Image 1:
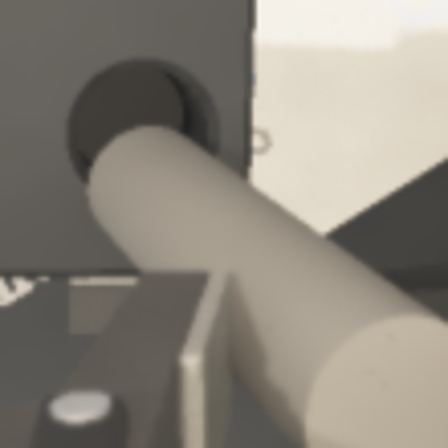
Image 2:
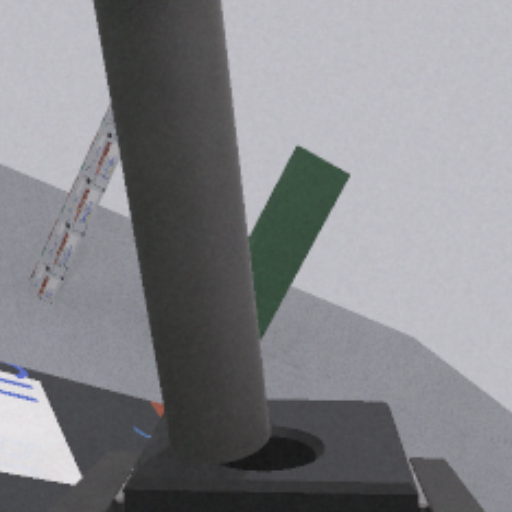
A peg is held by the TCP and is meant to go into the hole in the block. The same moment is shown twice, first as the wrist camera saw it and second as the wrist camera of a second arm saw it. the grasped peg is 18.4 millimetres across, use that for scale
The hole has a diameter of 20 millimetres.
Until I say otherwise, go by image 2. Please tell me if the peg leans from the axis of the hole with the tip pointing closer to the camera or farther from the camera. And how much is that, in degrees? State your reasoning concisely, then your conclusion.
If it were straight, the peg would be seen about 70° from end-on
It's seen about 61° from end-on
Its rear end leans 70 - 61 = 9° closer to the camera, so its tip points farther from the camera
Answer: Farther, 9°

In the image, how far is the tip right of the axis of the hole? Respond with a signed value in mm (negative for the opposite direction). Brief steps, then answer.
Tip at (220, 437), hole at (262, 446)
Gap along the axis ≈ 1.9 mm
Pushed straight in, it lands at (220, 447)
Its miss has a component of 42.0 px left
Scale that way ≈ 5.42 px/mm
Offset = 42.0 / 5.42 = 7.7 mm
Answer: -7.7
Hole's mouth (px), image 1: (144, 134)
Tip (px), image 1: (149, 186)
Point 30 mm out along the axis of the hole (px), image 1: (162, 152)
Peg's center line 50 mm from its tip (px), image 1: (248, 276)
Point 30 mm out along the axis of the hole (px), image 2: (264, 286)
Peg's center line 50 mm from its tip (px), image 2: (181, 162)
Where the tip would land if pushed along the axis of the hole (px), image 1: (147, 184)

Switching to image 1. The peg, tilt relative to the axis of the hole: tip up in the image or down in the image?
Up

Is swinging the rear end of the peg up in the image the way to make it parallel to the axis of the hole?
Yes

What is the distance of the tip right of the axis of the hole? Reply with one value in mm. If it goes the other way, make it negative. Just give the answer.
0.5
